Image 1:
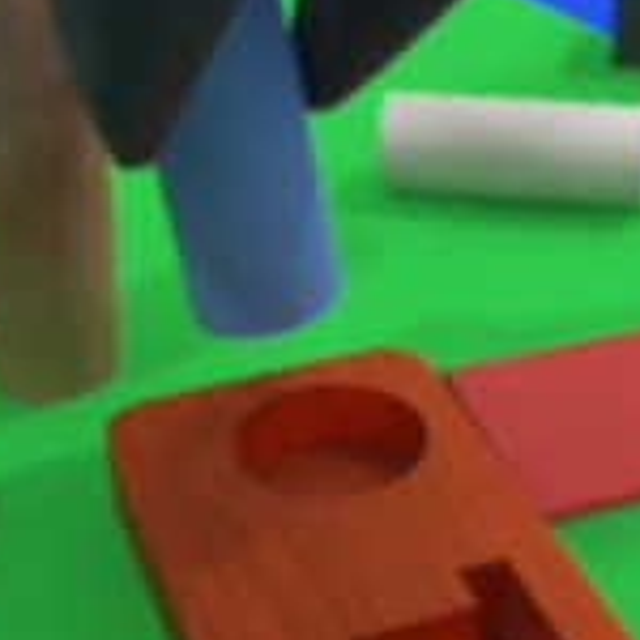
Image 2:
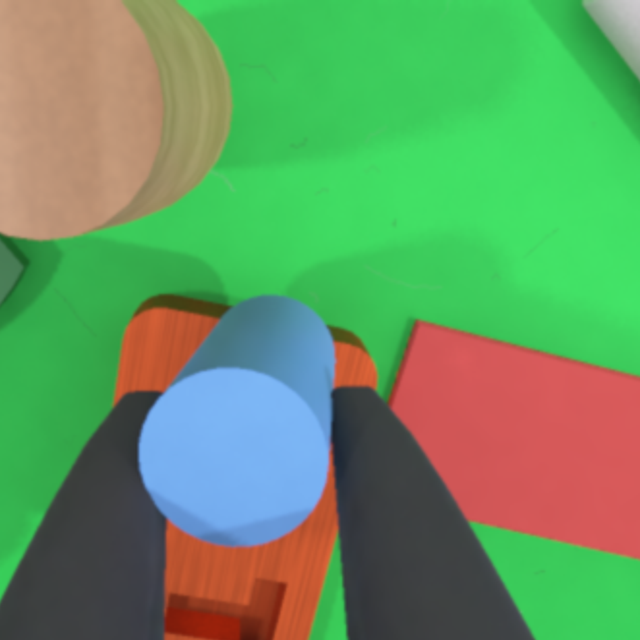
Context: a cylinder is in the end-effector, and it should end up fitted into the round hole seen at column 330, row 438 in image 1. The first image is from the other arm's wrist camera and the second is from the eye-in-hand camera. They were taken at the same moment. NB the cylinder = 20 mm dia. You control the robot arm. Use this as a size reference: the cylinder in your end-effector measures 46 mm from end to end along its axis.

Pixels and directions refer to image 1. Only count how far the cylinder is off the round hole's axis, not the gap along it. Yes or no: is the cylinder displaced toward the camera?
No

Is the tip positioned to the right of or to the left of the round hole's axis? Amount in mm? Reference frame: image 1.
Left, 7.1 mm

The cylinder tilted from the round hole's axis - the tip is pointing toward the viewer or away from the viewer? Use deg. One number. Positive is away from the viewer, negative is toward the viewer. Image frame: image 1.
1

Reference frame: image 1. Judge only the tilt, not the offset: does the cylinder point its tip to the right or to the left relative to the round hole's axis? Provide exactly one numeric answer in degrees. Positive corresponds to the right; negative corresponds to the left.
8

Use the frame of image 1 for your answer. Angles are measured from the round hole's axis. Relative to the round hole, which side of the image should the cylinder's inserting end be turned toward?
Left
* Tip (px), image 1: (266, 295)
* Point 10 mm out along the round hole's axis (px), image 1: (327, 373)
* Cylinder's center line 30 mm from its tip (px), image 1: (218, 92)
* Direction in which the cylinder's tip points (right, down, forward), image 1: [0.16, 0.85, 0.51]
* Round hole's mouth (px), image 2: (263, 429)
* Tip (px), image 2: (271, 358)
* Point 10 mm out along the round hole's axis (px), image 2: (265, 451)
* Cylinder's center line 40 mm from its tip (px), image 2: (240, 441)
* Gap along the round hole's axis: 12.6 mm
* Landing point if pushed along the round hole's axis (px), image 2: (268, 337)
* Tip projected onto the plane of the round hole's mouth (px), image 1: (272, 376)

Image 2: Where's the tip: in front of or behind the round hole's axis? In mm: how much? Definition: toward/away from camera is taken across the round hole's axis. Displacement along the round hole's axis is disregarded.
In front, 16.8 mm
